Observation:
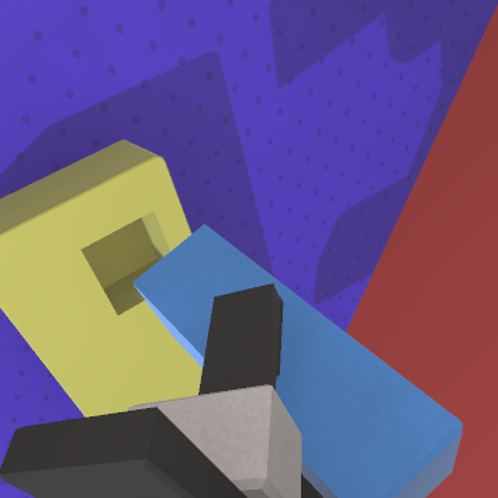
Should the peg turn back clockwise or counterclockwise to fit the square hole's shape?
clockwise
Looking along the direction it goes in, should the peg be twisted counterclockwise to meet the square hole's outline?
No.
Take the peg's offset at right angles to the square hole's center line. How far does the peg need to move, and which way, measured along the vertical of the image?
7.4 mm toward the bottom
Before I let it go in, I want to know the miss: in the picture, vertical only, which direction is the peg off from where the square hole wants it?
Up
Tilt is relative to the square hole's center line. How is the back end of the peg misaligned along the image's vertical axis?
Tilted down
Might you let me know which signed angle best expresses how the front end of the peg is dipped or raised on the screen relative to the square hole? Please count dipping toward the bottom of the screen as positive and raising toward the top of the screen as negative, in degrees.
-9°
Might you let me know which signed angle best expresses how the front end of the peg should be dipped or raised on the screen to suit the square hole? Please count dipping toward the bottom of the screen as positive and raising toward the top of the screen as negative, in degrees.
+9°
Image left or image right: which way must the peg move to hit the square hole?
Image left
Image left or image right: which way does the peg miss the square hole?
Image right
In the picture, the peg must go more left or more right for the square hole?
More left
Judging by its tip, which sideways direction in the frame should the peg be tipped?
Right
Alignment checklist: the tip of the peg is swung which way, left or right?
left
